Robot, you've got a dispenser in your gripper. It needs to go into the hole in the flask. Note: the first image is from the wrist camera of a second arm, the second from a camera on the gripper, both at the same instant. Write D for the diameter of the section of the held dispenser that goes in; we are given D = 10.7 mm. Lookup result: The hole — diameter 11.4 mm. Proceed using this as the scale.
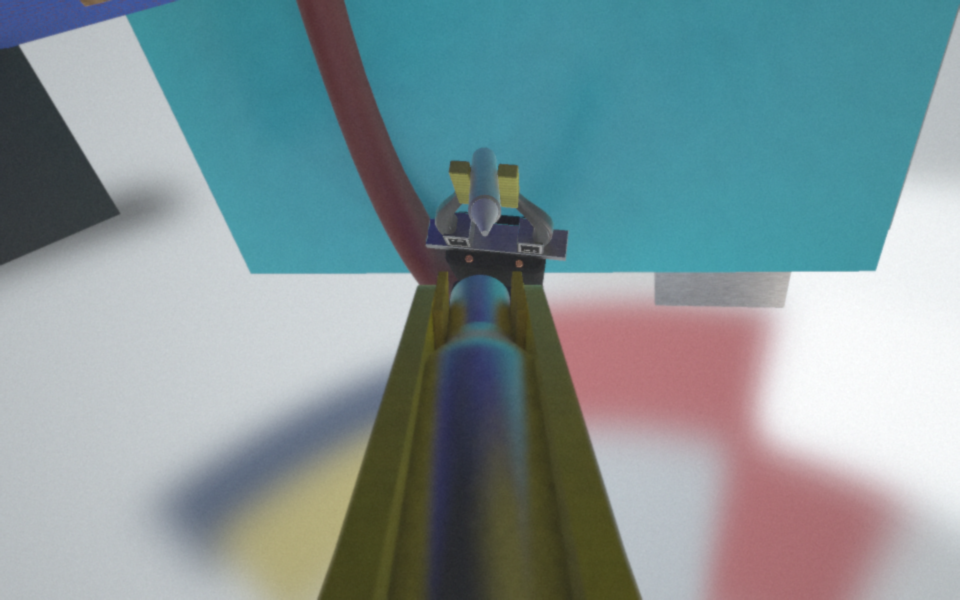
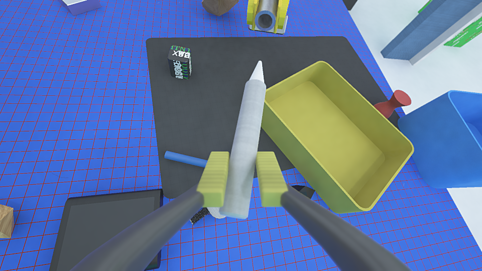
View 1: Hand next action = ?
Move the dispenser 2 mm left and 1 mm away from the camera. Then guide it straight in.

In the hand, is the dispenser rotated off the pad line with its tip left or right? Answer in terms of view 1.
right

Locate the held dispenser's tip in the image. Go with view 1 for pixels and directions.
(484, 233)

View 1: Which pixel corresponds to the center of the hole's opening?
(479, 301)

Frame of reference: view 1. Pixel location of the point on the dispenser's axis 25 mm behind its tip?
(484, 208)

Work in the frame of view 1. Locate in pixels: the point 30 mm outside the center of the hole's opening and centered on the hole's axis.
(479, 253)

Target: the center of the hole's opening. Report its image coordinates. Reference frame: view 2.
(265, 21)

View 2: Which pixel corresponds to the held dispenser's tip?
(260, 62)

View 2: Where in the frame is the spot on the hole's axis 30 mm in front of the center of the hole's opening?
(260, 46)

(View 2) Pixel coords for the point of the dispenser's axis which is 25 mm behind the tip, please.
(255, 90)

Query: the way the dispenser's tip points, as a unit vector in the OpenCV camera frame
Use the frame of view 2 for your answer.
[0.16, -0.88, 0.45]

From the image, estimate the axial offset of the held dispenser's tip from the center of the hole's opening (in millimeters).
44

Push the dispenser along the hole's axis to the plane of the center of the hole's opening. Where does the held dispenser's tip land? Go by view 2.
(267, 22)

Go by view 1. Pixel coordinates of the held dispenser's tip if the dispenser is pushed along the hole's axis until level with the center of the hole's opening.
(486, 298)
